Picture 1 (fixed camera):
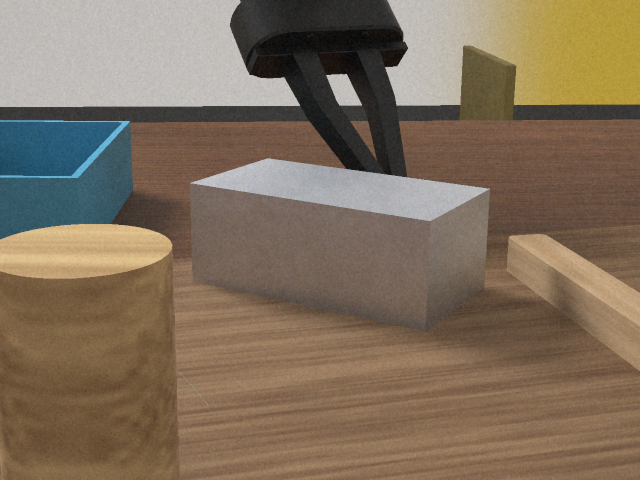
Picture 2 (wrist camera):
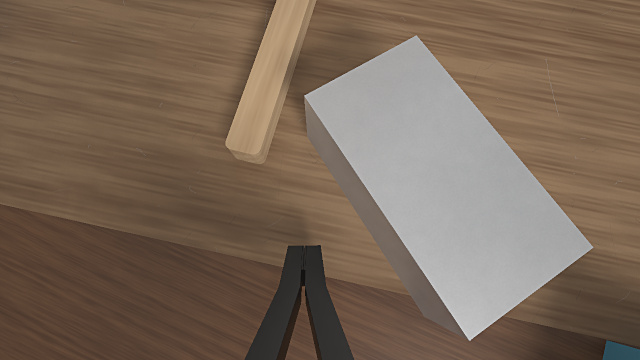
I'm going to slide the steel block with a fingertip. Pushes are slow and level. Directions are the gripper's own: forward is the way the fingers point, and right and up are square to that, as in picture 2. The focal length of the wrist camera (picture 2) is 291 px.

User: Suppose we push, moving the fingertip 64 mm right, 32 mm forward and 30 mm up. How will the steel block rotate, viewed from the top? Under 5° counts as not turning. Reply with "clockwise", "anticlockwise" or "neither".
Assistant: clockwise

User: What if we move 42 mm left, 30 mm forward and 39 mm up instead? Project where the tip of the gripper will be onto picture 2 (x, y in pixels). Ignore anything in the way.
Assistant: (225, 159)

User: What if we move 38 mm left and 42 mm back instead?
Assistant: (203, 334)
